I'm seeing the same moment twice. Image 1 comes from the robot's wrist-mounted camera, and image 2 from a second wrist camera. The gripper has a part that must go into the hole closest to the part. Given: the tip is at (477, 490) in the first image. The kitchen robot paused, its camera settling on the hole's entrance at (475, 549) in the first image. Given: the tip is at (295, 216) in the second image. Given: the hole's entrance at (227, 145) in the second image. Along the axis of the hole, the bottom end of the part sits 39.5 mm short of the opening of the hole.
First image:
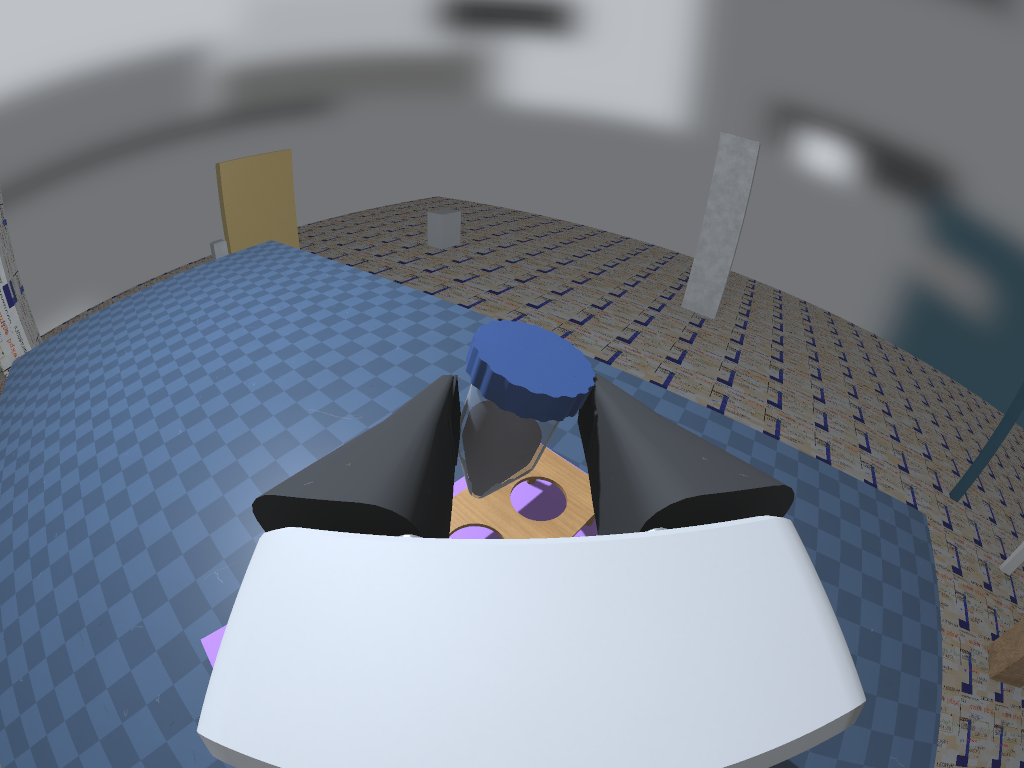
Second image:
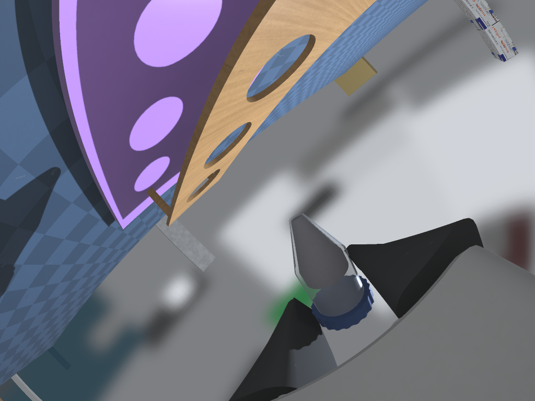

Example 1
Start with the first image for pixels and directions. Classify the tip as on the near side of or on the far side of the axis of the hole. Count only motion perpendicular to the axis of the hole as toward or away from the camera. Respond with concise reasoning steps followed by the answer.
The first image: tip at (477, 490), hole at (475, 549)
The second image: tip at (295, 216), hole at (227, 145)
Let g be the gap along the axis, d the offset away from the first image's camera, and s the offset to the right in the first image
s ≈ 0.4 mm
In the first image it looks 19.4 mm out along the axis: 0.51 g + 0.86 d = 19.4
In the second image it looks 38.7 mm out along the axis: 0.98 g + 0.19 d + 0.02 s = 38.7
Solving: g = 39.7 mm, d = -1.0 mm
=> near side

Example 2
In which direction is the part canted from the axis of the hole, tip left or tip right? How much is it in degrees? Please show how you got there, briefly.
Tip at (477, 490)
50 mm back along its center line: (529, 370)
If it were straight, that would be at (482, 360)
The difference has a component of 47.8 px right
At about 4.04 px/mm, that's 47.8 / 4.04 = 11.8 mm
Its tail end leans asin(11.8 / 50) = 14° that way, so its tip points left
=> 14 degrees left

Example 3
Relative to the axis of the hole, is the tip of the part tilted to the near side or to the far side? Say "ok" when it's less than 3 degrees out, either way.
ok

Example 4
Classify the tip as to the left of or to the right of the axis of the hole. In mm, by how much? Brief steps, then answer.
Tip at (477, 490), hole at (475, 549)
Gap along the axis ≈ 39.5 mm
Pushed straight in, it lands at (476, 551)
Its miss has a component of 0.9 px right
Scale that way ≈ 2.49 px/mm
Offset = 0.9 / 2.49 = 0.4 mm
=> 0.4 mm right
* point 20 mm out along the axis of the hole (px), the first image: (475, 522)
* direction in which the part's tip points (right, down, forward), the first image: [-0.31, 0.77, 0.56]
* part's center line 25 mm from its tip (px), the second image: (321, 263)
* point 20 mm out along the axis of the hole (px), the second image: (263, 181)
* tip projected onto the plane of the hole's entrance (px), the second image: (226, 146)
